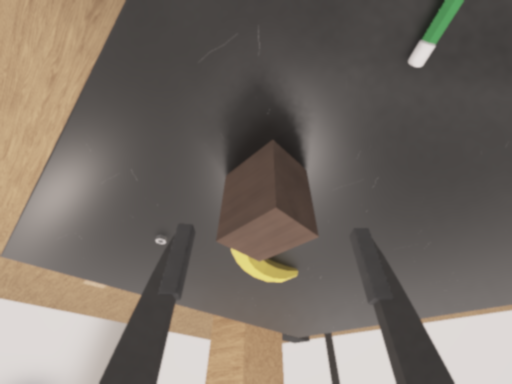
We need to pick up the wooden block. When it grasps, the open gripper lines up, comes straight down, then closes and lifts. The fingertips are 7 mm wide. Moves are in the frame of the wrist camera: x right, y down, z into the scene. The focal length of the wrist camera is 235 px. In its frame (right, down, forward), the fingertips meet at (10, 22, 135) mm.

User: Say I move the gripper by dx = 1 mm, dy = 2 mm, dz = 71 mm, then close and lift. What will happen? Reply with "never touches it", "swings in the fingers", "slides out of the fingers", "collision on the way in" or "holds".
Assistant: holds

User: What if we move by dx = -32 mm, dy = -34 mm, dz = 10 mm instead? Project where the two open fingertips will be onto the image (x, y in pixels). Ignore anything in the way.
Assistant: (147, 170) and (292, 173)

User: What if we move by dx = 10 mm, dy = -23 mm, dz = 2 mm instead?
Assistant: (213, 188) and (367, 191)

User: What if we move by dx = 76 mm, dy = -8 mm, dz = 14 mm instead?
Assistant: (320, 212) and (462, 215)

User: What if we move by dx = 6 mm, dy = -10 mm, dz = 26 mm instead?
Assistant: (213, 208) and (344, 211)
